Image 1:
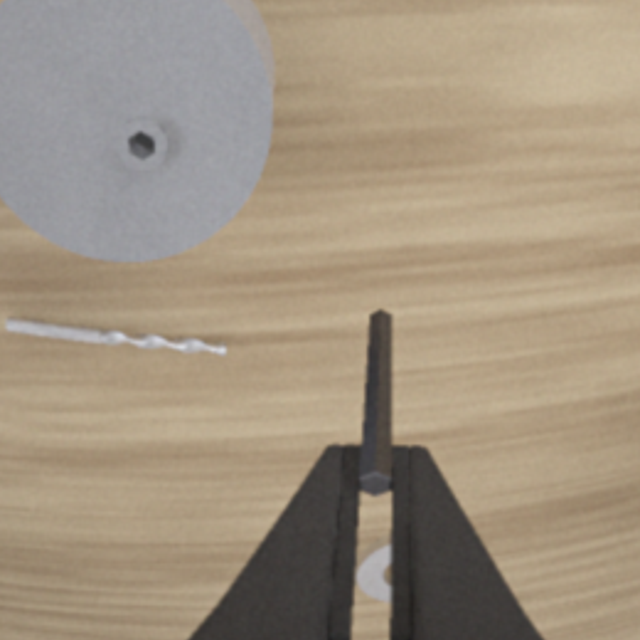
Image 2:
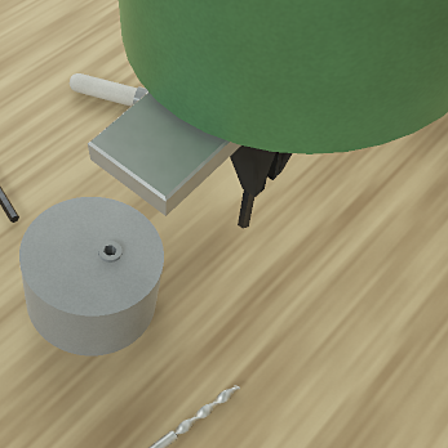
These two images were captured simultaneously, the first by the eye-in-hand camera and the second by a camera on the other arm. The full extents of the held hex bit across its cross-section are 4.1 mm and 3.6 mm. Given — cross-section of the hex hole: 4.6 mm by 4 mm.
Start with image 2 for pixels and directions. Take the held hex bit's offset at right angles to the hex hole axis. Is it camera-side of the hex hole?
No.
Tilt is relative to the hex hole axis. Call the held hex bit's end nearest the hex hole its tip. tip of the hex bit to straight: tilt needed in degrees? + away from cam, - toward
-7°
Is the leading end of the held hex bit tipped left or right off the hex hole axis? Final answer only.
right
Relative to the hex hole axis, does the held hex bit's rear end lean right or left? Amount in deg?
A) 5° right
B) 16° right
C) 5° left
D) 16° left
C
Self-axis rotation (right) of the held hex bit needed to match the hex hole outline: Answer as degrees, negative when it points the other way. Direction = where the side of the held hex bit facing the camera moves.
-2
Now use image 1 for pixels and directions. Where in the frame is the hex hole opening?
(141, 145)
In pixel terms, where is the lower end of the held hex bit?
(381, 319)
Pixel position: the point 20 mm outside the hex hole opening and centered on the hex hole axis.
(111, 198)
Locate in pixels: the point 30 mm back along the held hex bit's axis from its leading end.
(376, 454)
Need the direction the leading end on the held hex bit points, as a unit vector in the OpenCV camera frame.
[0.03, -0.30, 0.95]
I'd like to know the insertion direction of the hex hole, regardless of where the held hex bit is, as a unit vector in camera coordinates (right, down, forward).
[-0.12, -0.32, 0.94]
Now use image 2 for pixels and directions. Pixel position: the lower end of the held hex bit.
(243, 223)
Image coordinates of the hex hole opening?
(110, 250)
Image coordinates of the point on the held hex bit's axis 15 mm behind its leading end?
(248, 197)
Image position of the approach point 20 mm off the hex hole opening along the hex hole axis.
(112, 213)
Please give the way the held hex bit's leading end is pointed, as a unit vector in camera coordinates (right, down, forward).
[0.12, 0.47, 0.87]
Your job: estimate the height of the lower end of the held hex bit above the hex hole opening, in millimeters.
8.1 mm
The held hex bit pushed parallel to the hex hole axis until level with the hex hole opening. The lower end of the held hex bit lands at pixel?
(238, 238)
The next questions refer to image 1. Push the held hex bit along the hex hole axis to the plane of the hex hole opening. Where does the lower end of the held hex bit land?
(374, 292)
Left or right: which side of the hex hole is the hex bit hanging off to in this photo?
right
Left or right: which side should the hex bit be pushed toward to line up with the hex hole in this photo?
left
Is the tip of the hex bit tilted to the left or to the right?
The tip is tilted to the right.
